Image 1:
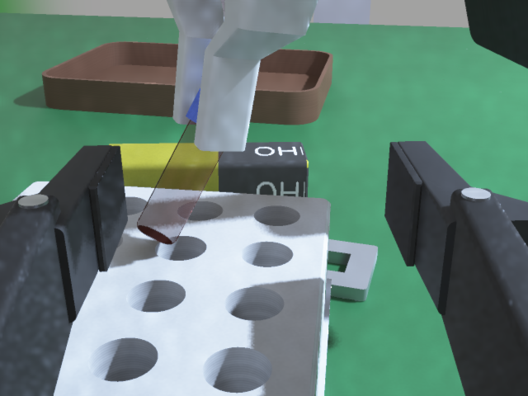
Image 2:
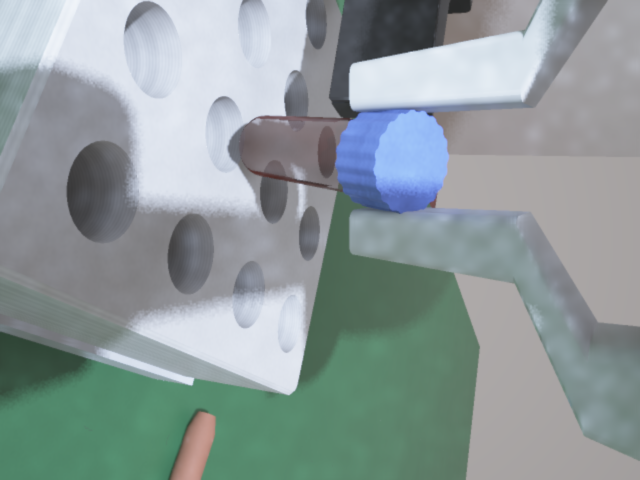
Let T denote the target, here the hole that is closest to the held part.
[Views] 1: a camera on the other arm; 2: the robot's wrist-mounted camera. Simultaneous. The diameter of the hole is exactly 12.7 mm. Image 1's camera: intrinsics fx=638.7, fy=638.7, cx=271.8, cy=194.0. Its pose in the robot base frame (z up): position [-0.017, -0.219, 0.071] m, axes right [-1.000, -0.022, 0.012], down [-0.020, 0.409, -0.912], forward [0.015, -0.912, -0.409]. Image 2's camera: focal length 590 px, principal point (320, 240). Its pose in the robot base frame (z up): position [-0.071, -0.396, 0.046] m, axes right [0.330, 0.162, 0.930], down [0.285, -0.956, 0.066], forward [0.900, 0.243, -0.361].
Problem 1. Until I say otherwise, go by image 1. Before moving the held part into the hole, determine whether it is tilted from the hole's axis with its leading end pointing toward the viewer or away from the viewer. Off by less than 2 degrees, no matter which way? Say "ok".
Toward
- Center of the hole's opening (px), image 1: (180, 247)
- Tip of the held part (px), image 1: (154, 234)
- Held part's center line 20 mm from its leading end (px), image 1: (192, 162)
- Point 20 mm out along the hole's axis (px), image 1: (177, 173)
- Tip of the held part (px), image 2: (262, 145)
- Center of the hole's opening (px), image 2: (226, 134)
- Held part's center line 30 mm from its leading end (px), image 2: (377, 159)
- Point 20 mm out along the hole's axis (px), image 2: (338, 135)
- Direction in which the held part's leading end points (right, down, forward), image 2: [-0.59, -0.19, 0.78]
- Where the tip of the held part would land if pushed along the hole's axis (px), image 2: (243, 145)
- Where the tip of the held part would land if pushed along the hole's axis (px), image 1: (155, 248)
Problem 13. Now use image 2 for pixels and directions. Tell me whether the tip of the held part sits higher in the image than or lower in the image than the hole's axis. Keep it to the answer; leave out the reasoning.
Lower
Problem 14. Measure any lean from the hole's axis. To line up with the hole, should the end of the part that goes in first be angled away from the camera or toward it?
toward
